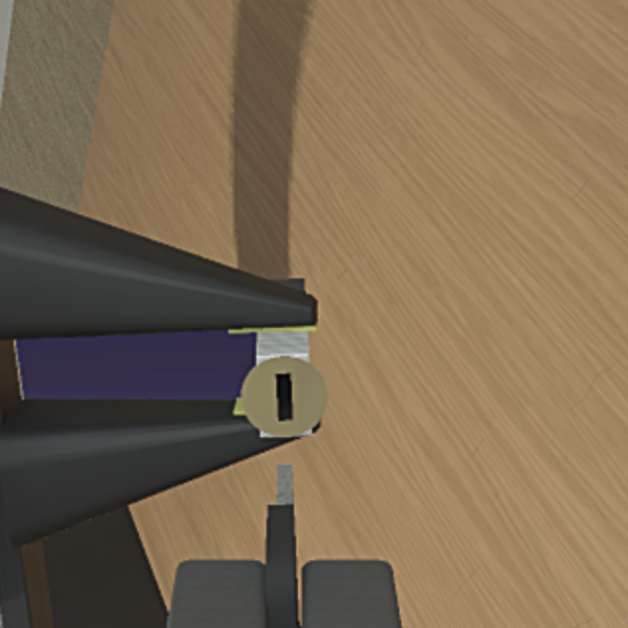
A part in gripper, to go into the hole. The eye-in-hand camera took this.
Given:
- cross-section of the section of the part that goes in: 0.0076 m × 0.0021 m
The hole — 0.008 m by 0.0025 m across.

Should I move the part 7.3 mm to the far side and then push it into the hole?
No. That move goes the wrong way. Swing the part's tail end 4 degrees to the far side, pivoting on its tip. Move the part 7.3 mm to the near side. Then push it straight in.
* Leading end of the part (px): (286, 482)
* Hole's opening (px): (284, 397)
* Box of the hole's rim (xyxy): [275, 372, 293, 421]
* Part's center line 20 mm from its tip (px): (285, 534)
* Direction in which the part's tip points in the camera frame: [0.01, -0.35, 0.94]
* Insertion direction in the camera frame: [0.00, -0.41, 0.91]
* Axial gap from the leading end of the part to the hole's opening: 16.3 mm
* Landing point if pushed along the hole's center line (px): (286, 439)
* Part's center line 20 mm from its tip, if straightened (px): (286, 545)
